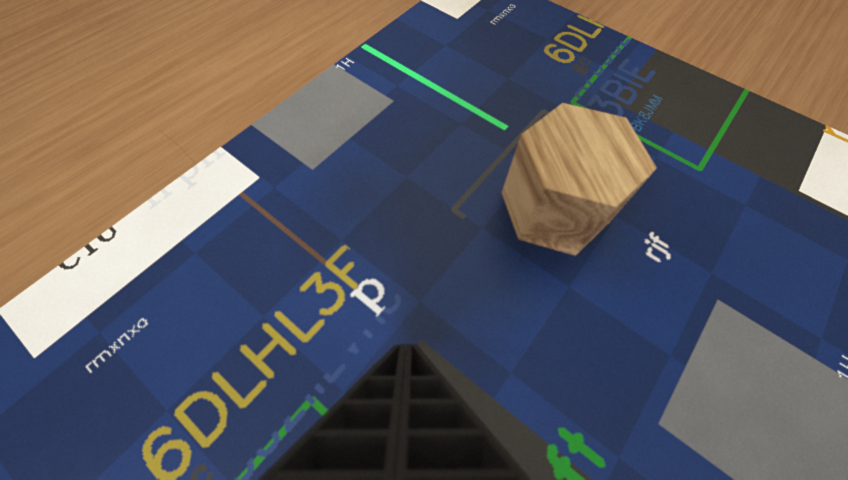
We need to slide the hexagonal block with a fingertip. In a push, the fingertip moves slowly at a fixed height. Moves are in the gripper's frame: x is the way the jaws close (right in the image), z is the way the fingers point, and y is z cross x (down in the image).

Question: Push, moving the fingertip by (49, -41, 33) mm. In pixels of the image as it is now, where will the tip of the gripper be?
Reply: (552, 210)

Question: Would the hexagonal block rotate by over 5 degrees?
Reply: No.
